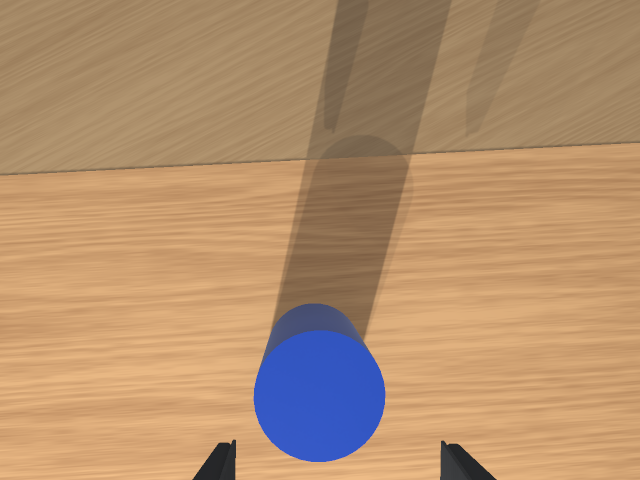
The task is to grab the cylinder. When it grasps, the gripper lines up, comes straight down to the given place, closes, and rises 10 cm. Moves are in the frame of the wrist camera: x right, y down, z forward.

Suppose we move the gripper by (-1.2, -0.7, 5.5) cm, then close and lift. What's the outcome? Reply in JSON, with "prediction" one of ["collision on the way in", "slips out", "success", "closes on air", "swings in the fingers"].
{"prediction": "collision on the way in"}
